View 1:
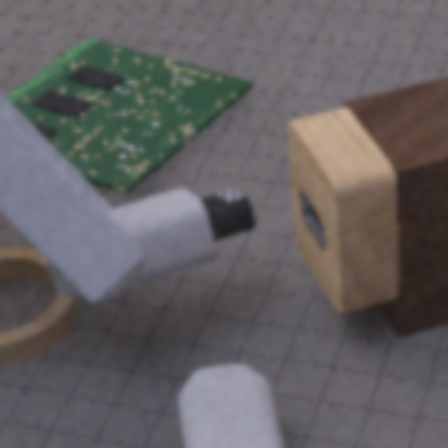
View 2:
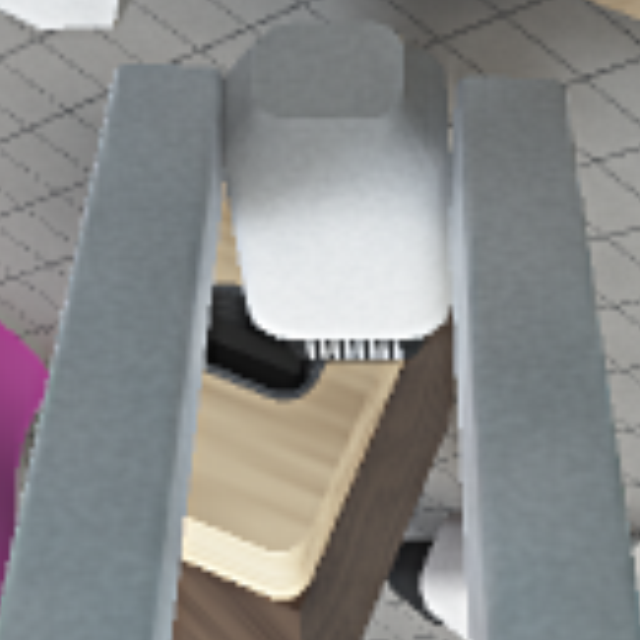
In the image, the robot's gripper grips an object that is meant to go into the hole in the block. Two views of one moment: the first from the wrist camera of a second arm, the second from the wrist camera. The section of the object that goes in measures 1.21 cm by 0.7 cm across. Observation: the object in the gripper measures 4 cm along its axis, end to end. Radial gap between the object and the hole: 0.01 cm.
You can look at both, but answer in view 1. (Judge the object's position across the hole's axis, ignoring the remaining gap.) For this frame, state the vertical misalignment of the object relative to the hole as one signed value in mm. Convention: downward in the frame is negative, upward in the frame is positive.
+6 mm
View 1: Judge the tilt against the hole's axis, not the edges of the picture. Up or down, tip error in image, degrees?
Up 3°
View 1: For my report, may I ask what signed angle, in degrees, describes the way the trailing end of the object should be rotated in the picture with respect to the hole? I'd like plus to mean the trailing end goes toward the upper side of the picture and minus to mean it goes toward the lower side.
+3°
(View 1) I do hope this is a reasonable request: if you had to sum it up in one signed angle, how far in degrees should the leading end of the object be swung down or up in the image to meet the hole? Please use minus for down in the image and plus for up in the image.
-3°
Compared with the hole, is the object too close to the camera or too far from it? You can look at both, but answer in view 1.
Too far
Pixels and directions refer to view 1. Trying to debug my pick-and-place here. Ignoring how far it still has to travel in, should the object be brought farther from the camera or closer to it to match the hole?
Closer
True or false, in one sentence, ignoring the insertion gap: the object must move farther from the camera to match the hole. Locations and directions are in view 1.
False, it must not move farther from the camera.
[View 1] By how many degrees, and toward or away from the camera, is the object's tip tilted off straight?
2 degrees, away from the camera.
